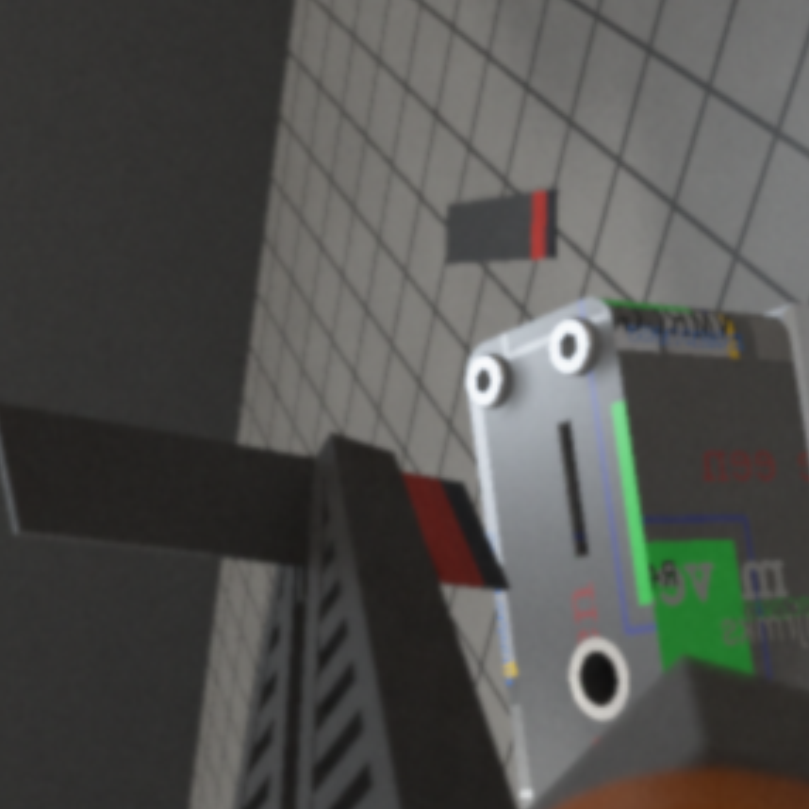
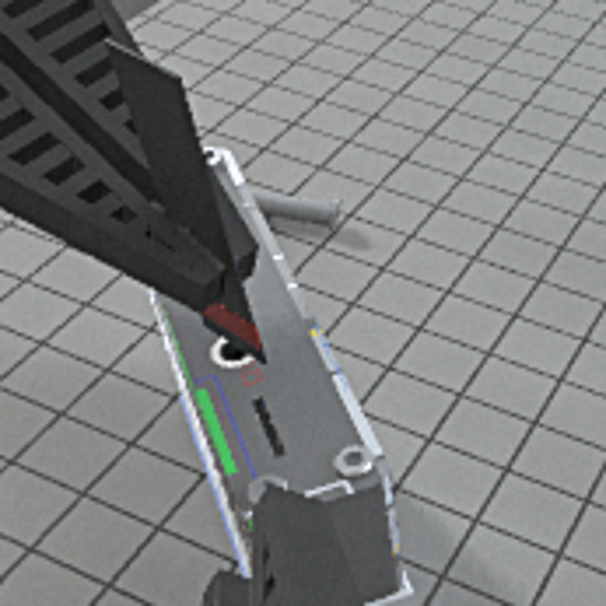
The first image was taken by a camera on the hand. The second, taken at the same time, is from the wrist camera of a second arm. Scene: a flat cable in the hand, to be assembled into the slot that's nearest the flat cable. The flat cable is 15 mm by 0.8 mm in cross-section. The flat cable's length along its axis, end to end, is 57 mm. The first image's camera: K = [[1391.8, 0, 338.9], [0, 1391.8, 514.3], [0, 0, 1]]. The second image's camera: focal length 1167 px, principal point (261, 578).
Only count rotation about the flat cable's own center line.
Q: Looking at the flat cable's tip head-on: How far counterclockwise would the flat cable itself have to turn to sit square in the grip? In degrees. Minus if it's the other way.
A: 0

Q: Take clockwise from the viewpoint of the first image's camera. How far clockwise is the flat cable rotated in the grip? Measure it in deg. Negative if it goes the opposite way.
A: 0
